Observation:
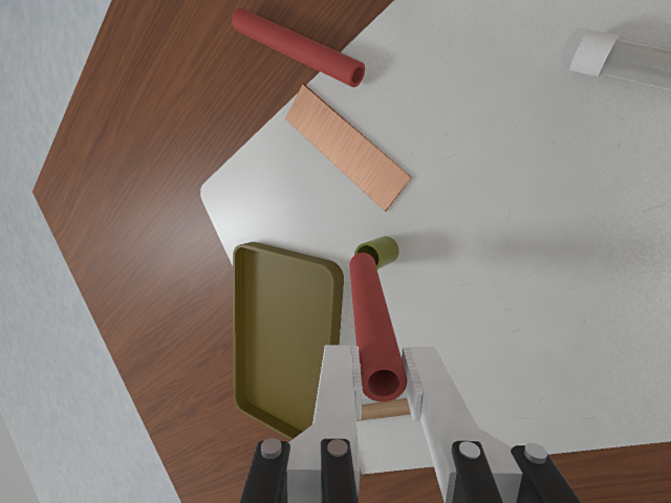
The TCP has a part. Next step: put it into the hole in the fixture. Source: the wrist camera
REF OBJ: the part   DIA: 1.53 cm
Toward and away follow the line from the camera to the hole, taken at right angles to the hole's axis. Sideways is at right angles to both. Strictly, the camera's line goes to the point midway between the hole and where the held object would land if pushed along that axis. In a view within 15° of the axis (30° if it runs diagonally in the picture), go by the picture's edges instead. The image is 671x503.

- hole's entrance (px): (367, 257)
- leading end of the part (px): (362, 265)
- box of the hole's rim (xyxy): [356, 245, 378, 270]
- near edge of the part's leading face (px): (373, 258)
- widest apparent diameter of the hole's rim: 25 px
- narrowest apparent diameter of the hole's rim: 22 px
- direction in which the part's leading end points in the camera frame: [0.00, -0.31, 0.95]
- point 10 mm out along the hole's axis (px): (359, 261)
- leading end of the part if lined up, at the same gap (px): (357, 262)
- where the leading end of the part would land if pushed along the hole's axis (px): (372, 260)
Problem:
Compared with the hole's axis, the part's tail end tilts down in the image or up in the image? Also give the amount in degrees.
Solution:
19.5° down
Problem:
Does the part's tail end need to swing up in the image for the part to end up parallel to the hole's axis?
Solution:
yes
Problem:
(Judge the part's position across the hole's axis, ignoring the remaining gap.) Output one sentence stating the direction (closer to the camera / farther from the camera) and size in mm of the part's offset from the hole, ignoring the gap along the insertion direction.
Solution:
The part is 3 mm closer to the camera.
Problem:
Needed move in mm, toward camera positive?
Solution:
-3 mm
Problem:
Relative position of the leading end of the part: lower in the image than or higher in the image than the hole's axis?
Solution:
lower
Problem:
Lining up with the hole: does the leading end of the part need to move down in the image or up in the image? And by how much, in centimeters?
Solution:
0.3 cm up
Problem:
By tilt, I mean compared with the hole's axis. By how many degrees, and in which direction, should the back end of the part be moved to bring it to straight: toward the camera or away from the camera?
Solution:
27.1°, away from the camera
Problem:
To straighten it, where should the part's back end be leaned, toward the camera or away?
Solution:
It should be leaned away from the camera.
